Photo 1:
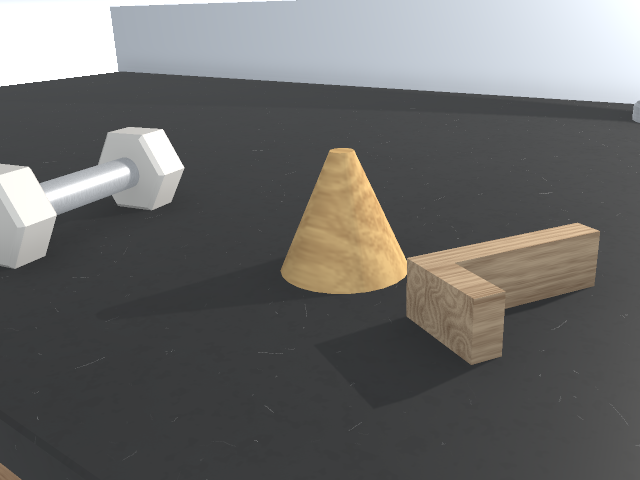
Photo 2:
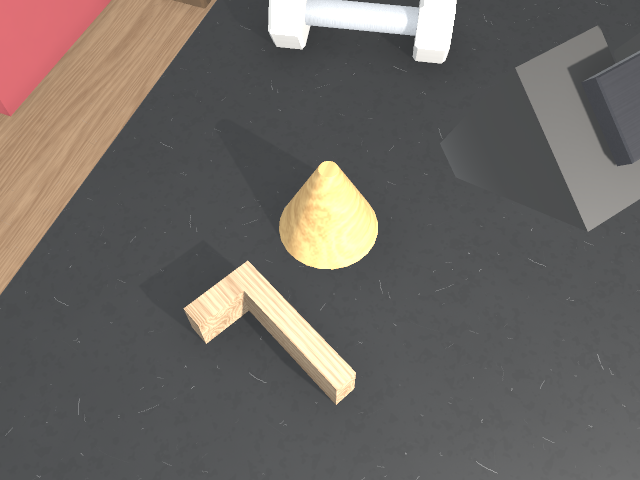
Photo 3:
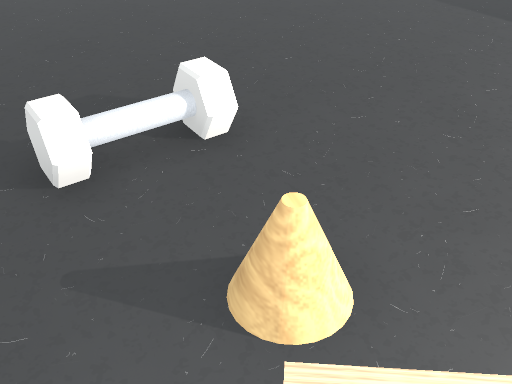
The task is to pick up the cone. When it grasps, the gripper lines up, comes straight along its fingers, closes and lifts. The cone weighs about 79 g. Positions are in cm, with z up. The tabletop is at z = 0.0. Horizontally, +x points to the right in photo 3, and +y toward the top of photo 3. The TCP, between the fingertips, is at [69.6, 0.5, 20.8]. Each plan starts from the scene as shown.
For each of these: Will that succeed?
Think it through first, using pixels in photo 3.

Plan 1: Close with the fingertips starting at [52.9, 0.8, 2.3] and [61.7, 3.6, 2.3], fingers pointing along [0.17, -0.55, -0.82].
Open fingertips: [206, 254] and [346, 225]
Their height above the table: 2.3 cm
Way in: clear.
The fingers overlap it by 0.8 cm from their tips.
They meet a corner or a slope.
That's too steep for friction to hold.
Answer: No

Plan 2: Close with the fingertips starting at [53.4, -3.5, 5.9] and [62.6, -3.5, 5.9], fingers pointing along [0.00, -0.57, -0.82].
Open fingertips: [205, 257] and [390, 258]
Their height above the table: 5.9 cm
Way in: clear.
Between the pads: nothing. They close 0.7 cm to the side of it.
Answer: No
